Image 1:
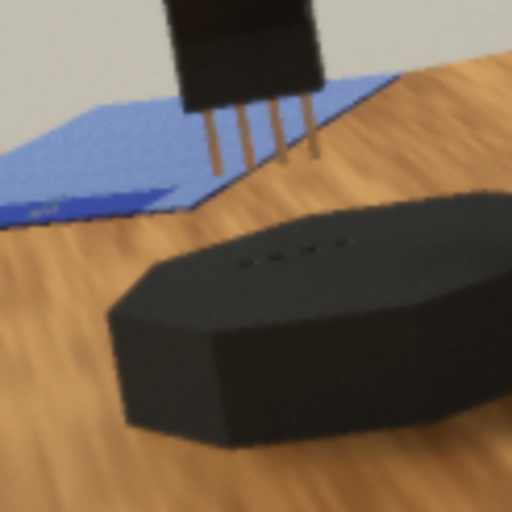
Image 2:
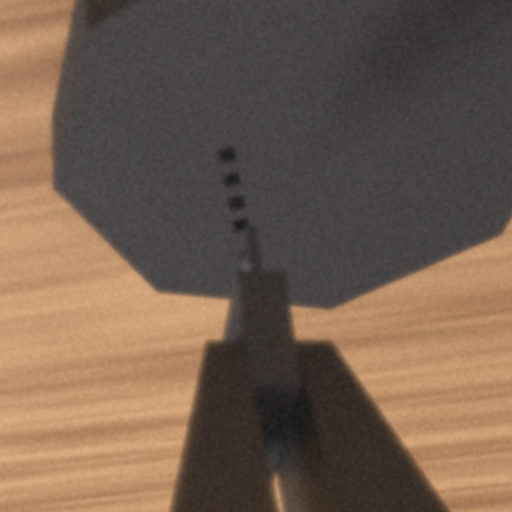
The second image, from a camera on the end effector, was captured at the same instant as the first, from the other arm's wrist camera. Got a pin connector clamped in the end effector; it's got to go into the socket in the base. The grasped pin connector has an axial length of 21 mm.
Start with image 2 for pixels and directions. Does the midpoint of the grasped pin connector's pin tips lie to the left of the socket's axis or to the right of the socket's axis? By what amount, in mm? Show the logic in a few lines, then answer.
Tip at [242, 265], socket at [235, 191]
Gap along the axis ≈ 9.6 mm
Pushed straight in, it lands at [231, 200]
Its miss has a component of 4.9 px left
Scale that way ≈ 9.61 px/mm
Offset = 4.9 / 9.61 = 0.5 mm
Final answer: Left, 0.5 mm
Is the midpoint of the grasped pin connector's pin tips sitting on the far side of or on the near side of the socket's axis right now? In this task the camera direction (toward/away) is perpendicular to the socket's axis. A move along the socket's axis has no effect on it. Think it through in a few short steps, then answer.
Image 2: tip at [242, 265], socket at [235, 191]
Image 1: tip at [267, 167], socket at [294, 253]
Let g be the gap along the axis, d the offset away from image 2's camera, and s the offset to the right in image 2
s ≈ -0.5 mm
In image 2 it looks 7.5 mm out along the axis: 0.69 g + 0.72 d = 7.5
In image 1 it looks 9.5 mm out along the axis: 0.98 g - 0.03 d - 0.21 s = 9.5
Solving: g = 9.6 mm, d = 1.2 mm
Final answer: Far side
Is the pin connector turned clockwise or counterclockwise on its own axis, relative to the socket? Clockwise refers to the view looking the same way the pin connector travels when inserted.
Clockwise
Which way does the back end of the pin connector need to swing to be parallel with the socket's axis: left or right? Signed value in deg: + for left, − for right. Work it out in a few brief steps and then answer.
Tip at [242, 265]
20 mm back along its center line: [261, 426]
If it were straight, that would be at [267, 425]
The difference has a component of 6.4 px left
At about 11.26 px/mm, that's 6.4 / 11.26 = 0.6 mm
Its back end leans asin(0.6 / 20) = 2° that way, so its tip points right
Final answer: -2
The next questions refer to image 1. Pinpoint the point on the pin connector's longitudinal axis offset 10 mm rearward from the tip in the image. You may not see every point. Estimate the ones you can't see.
[251, 75]
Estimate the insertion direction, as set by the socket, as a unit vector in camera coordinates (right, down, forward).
[0.15, 0.98, 0.12]
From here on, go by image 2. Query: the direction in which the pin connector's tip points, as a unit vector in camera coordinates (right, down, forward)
[0.05, -0.73, 0.68]
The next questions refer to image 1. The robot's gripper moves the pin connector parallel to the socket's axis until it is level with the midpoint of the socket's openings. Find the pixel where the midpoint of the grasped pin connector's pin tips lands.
[282, 254]
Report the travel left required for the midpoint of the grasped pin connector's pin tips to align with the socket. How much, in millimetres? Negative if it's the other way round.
-1.3
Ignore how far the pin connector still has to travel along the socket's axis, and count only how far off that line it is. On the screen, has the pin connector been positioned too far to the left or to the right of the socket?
It has been positioned too far to the left.
